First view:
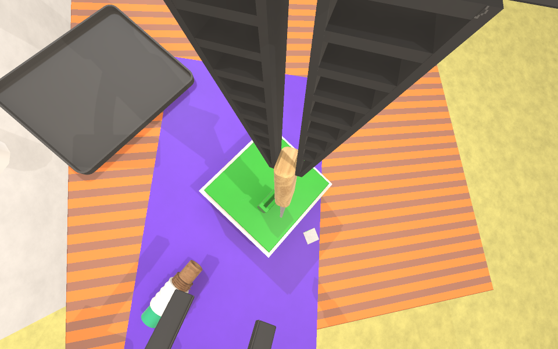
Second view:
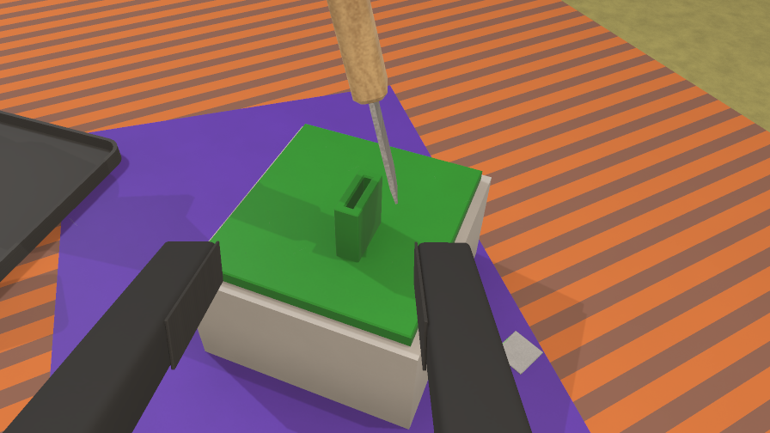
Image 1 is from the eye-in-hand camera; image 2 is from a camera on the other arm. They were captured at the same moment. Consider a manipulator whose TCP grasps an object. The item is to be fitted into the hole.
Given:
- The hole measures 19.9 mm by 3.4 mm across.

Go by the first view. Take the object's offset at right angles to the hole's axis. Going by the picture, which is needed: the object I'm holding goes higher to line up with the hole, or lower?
higher
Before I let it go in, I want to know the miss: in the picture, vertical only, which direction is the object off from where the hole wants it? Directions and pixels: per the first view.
Down
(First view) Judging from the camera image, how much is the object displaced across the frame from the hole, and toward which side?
12.0 mm toward the right
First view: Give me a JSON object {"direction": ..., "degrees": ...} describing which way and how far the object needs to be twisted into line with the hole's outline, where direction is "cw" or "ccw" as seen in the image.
{"direction": "cw", "degrees": 22}
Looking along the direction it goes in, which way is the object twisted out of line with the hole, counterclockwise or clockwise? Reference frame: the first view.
It's twisted 22° counterclockwise out of line.
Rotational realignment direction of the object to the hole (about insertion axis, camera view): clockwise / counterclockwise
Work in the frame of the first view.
clockwise
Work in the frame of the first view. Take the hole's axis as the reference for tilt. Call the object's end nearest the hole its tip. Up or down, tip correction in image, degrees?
Up 16°
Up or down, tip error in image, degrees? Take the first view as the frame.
Down 16°
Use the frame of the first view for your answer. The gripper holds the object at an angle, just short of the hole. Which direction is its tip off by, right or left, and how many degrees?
Right, 9 degrees
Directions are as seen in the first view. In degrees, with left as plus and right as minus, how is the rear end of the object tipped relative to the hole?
+9°
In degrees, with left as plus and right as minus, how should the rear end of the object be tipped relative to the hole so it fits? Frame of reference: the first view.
-9°
